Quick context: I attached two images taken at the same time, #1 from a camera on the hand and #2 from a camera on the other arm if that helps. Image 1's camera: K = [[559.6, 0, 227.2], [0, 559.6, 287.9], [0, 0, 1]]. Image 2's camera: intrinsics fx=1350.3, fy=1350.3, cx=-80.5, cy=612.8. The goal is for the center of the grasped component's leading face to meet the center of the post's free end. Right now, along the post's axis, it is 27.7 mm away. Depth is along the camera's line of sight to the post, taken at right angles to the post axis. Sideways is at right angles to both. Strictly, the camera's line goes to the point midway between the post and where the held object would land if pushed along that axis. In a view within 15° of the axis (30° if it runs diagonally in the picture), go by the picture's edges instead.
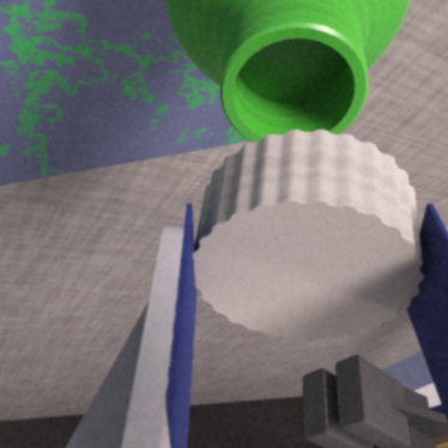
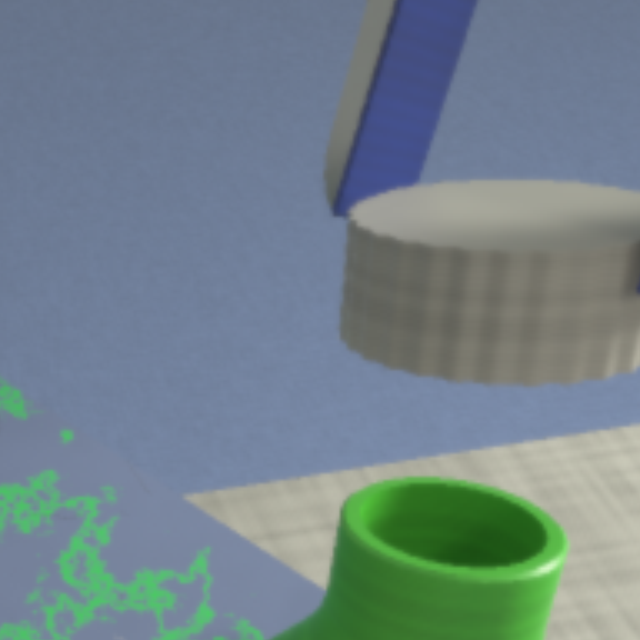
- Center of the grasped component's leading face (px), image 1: (306, 213)
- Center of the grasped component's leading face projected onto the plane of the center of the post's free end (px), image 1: (299, 112)
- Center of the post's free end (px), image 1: (293, 95)
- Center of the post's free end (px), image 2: (452, 523)
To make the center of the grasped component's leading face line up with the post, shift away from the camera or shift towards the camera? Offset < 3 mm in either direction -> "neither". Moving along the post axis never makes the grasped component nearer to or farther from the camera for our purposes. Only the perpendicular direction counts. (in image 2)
Away
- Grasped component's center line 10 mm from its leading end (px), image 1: (304, 259)
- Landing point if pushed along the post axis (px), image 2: (449, 537)
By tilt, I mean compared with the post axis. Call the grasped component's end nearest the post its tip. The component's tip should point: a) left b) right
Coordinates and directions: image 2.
a
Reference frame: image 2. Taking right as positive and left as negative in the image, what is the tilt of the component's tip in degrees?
4°
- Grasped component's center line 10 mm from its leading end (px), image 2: (506, 252)
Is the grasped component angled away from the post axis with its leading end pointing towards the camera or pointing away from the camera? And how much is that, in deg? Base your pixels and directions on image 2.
Towards, 2°
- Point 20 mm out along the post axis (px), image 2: (483, 382)
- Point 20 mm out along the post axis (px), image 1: (297, 165)
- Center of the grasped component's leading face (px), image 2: (494, 335)
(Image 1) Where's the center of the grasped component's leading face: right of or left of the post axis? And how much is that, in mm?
Right, 1 mm
